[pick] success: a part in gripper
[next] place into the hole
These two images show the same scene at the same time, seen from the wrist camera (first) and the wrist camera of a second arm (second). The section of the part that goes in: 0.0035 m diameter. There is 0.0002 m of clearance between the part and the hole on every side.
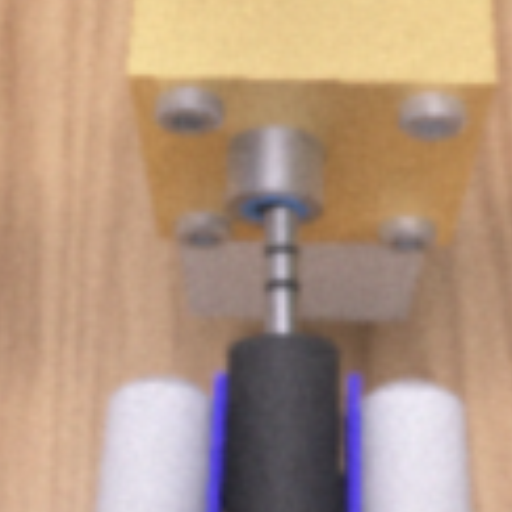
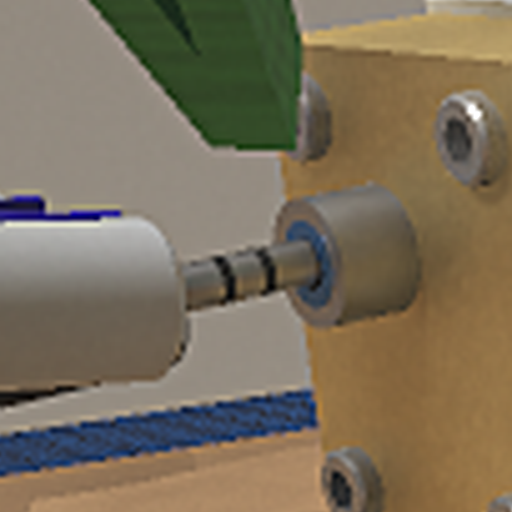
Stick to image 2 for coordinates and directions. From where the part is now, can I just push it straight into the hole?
No. Swing the part's back end 2 deg further from the camera, pivoting on its leading end. Move the part 0.8 mm further from the camera. Then slide it straight in.
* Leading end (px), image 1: (281, 210)
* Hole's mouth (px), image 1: (274, 209)
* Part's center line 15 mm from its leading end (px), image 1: (282, 361)
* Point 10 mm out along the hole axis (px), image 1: (271, 308)
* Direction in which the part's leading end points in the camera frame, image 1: [-0.03, -0.82, 0.57]
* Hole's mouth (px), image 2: (308, 264)
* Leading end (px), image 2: (310, 260)
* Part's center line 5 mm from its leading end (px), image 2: (254, 273)
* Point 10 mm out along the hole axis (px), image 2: (192, 289)
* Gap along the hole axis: 0.2 mm
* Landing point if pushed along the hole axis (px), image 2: (313, 260)
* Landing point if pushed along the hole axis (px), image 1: (281, 208)
